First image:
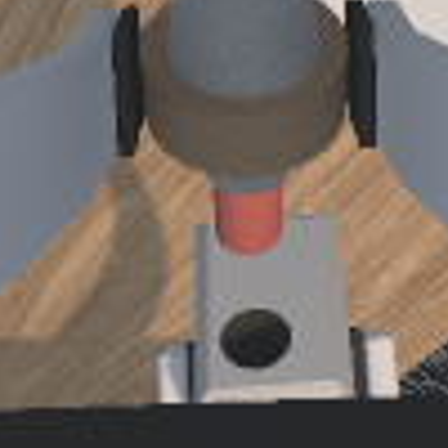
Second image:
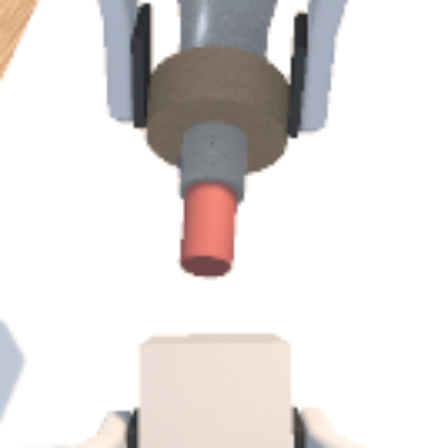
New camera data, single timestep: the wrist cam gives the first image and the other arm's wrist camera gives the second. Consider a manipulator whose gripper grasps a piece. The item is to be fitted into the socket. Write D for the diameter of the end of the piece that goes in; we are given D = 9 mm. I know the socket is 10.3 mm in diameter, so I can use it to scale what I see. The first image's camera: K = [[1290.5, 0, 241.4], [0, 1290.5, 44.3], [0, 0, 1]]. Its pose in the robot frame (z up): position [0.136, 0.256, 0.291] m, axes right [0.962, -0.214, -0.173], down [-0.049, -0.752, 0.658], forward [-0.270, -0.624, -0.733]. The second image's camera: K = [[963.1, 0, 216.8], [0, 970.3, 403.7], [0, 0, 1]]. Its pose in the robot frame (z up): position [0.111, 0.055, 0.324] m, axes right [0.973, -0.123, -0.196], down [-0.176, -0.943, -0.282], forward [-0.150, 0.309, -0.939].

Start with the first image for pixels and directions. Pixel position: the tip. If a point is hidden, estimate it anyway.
(248, 231)
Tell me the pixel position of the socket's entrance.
(255, 338)
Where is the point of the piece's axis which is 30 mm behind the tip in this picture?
(244, 68)
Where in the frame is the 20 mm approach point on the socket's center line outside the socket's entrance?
(240, 249)
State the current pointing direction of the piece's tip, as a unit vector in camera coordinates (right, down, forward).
[0.02, 0.75, 0.66]
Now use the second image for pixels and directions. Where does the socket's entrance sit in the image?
(201, 351)
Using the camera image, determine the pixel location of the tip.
(205, 266)
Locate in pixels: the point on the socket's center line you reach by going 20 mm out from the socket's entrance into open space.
(200, 234)
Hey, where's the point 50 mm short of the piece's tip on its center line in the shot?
(225, 14)
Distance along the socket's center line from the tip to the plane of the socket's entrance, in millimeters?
16.7 mm
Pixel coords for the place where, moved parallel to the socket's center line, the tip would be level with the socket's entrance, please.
(206, 362)
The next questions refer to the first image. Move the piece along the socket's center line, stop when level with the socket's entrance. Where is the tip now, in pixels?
(260, 305)
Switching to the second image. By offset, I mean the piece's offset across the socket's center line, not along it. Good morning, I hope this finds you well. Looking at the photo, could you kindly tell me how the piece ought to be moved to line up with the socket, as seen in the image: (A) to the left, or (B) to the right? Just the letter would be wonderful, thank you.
A
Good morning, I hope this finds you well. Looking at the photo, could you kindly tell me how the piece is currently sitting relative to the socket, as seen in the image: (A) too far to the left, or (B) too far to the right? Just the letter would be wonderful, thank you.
B
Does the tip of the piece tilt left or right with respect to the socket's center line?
Left
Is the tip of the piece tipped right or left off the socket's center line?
Left
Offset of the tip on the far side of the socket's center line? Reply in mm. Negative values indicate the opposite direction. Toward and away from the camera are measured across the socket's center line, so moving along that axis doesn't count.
5.6
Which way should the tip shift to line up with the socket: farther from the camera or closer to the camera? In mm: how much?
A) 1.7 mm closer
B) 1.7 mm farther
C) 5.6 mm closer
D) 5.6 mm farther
C
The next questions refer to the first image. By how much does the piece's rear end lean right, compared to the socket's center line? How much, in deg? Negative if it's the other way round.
5
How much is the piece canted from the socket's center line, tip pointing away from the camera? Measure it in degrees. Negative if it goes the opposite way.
0
